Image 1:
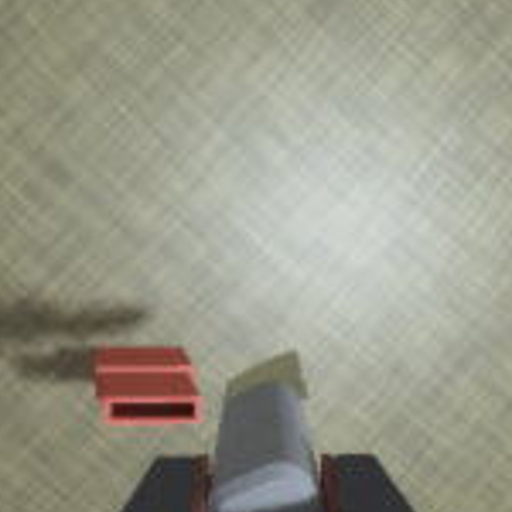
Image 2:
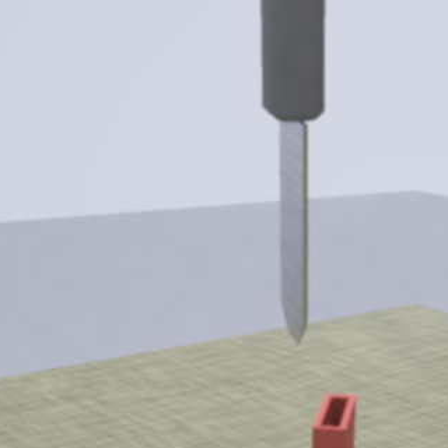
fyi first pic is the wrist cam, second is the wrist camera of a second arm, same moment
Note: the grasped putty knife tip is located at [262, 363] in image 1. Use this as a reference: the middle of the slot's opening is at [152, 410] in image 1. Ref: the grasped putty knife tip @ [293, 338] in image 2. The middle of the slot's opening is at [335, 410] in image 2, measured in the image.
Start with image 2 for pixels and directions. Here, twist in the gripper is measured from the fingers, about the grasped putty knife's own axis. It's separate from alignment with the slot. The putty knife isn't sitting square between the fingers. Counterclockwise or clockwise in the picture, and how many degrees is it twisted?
Counterclockwise, 26°
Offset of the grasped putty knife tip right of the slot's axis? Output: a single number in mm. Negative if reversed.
-12
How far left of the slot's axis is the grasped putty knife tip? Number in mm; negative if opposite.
12
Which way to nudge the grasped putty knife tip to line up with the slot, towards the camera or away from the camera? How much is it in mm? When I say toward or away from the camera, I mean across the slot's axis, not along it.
31 mm towards
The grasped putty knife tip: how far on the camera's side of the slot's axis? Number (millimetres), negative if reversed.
-31
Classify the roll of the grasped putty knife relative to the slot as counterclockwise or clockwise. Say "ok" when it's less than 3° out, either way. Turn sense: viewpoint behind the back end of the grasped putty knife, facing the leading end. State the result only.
Counterclockwise
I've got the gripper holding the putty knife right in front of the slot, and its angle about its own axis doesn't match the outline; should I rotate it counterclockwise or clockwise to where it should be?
Rotate it 26° clockwise.
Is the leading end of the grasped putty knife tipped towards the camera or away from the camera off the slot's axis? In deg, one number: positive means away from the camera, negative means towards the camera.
9
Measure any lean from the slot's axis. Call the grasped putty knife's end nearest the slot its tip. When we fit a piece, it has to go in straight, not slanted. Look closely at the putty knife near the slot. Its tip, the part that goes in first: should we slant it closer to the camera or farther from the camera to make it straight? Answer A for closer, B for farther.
A
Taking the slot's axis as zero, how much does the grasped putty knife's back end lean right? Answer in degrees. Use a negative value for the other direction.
-1
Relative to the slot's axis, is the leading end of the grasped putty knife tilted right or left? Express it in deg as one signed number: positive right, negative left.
1
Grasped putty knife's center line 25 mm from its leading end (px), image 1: [262, 380]
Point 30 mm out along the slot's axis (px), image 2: [338, 297]
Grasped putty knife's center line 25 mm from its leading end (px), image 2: [293, 255]
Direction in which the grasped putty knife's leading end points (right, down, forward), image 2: [-0.04, 0.93, 0.36]
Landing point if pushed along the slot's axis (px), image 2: [293, 374]
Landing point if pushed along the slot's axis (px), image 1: [255, 357]
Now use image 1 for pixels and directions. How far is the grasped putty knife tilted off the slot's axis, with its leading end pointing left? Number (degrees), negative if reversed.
-10
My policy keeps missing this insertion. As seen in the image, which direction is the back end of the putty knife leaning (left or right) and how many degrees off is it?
Left, 10 degrees
